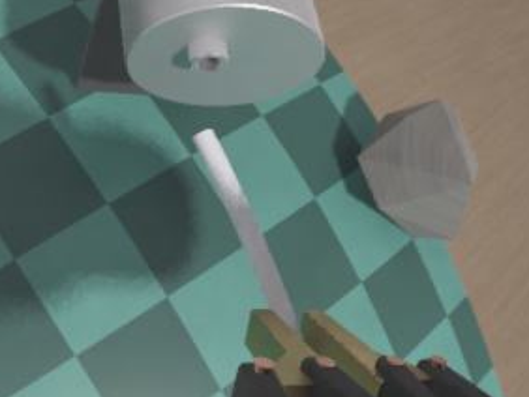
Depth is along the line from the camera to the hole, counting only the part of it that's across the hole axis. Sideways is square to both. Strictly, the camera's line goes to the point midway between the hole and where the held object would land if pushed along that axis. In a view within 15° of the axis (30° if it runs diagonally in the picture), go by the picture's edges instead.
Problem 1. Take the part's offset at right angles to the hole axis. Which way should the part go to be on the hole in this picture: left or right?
right

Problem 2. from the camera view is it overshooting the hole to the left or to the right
to the left

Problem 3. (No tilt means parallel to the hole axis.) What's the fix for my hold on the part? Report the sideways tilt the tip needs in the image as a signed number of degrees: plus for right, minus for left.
21°

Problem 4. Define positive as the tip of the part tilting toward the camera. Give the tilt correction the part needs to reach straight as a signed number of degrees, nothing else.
-11

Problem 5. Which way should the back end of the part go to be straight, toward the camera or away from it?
Toward the camera, by 11°.
